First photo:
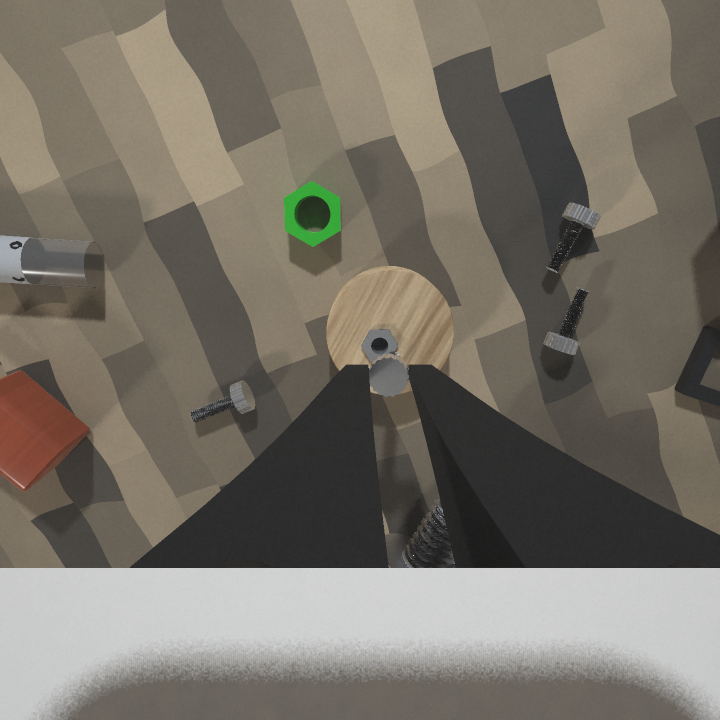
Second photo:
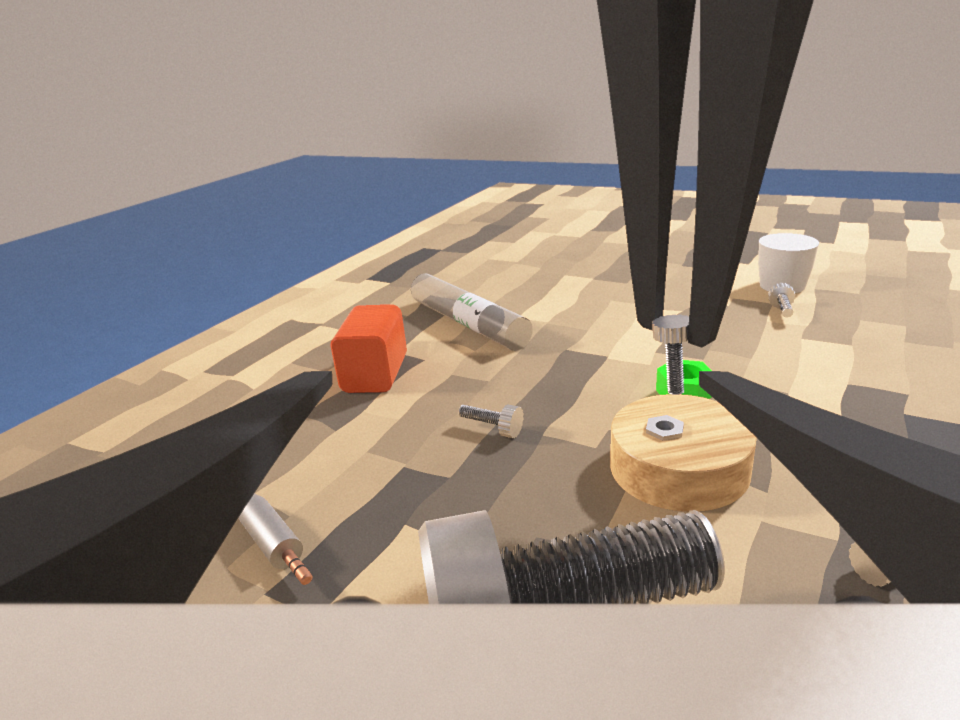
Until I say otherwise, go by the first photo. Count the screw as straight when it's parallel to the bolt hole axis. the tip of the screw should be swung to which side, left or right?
left

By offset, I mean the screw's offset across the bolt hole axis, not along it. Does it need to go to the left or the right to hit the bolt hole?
left

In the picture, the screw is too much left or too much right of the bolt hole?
Too much right

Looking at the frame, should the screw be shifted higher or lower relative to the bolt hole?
Higher
